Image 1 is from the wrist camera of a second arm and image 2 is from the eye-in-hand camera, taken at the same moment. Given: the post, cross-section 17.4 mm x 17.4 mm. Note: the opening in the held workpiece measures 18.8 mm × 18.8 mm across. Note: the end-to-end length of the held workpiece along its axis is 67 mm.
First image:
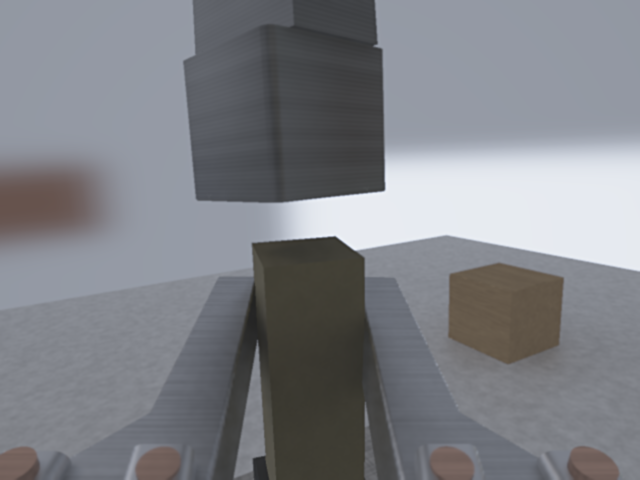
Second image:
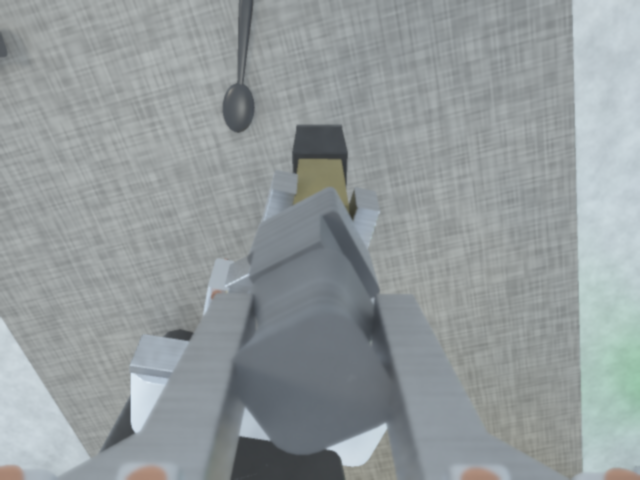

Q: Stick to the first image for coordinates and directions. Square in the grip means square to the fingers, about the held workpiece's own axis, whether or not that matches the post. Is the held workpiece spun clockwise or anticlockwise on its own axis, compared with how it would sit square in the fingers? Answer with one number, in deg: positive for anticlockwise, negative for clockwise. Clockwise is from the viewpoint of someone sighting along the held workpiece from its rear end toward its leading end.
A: 29
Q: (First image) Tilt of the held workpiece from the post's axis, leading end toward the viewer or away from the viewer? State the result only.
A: Toward
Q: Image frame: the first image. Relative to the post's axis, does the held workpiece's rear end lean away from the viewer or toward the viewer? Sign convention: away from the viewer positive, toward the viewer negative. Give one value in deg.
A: 5
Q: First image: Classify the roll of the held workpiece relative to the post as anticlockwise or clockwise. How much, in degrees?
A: 29° anticlockwise
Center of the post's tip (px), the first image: (303, 249)
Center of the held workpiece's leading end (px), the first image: (290, 196)
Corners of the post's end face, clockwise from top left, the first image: (251, 242), (335, 235), (364, 257), (263, 267)
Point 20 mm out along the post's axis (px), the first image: (299, 138)
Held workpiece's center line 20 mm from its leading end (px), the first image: (283, 80)
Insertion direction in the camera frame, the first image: [0.03, 0.97, 0.25]
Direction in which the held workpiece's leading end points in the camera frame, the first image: [0.05, 0.98, 0.17]
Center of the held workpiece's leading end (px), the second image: (314, 240)
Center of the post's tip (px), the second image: (320, 230)
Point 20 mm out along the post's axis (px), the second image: (321, 260)
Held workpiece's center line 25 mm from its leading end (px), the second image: (314, 276)
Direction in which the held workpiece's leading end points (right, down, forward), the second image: [0.00, -0.37, 0.93]
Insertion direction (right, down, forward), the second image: [0.00, -0.45, 0.89]
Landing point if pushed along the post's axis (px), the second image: (314, 227)
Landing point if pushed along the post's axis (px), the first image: (292, 248)
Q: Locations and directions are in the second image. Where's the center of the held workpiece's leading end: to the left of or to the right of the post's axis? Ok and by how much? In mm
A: 1.9 mm left
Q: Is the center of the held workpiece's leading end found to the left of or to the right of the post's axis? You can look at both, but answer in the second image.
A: Left
